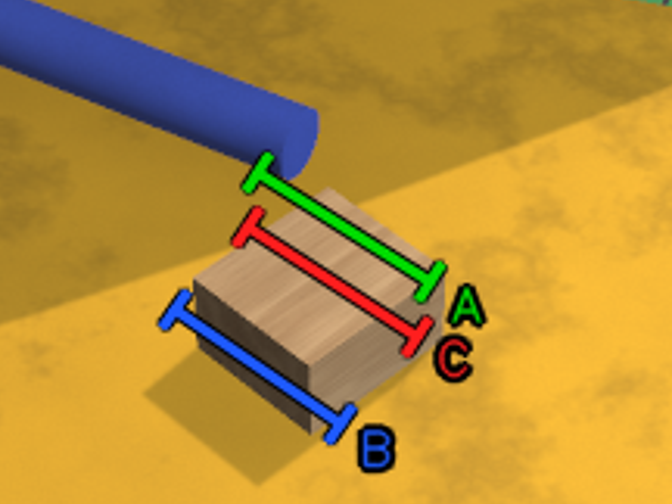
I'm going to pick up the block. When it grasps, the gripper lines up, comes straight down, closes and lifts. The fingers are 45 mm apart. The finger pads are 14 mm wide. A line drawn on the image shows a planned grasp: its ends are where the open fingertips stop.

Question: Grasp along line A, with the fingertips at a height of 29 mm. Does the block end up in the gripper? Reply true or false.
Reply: false
